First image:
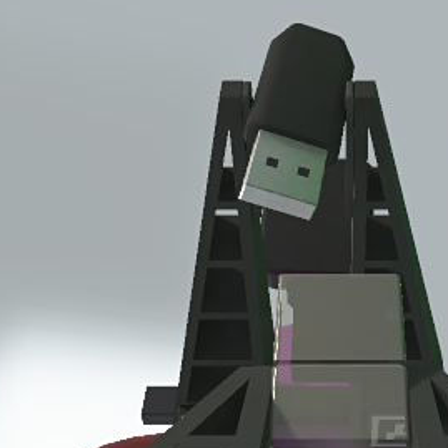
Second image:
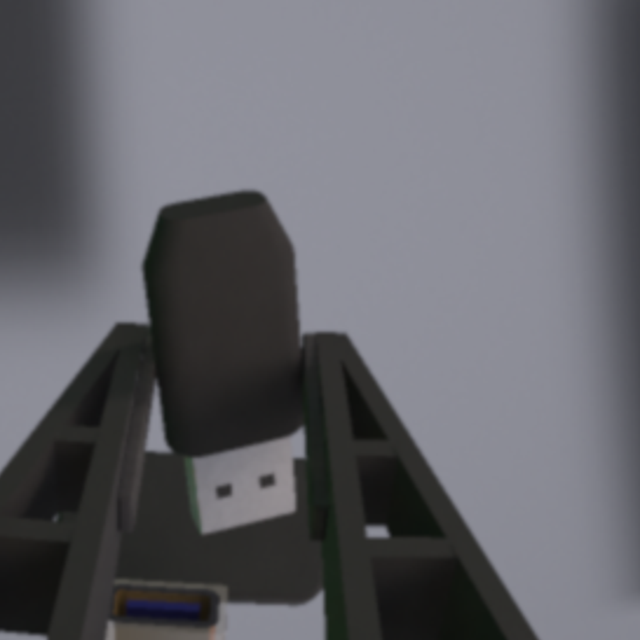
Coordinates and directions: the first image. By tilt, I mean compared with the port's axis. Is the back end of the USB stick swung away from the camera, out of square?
No
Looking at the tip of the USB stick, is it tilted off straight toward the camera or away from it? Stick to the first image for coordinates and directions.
Away
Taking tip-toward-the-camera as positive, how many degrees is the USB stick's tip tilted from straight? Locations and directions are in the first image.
-4 degrees
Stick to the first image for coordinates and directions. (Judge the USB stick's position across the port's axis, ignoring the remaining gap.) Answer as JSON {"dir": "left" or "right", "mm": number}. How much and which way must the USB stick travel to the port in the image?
{"dir": "right", "mm": 9.7}
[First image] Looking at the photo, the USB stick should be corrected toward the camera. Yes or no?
Yes
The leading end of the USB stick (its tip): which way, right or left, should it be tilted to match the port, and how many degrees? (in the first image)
Right, 7°
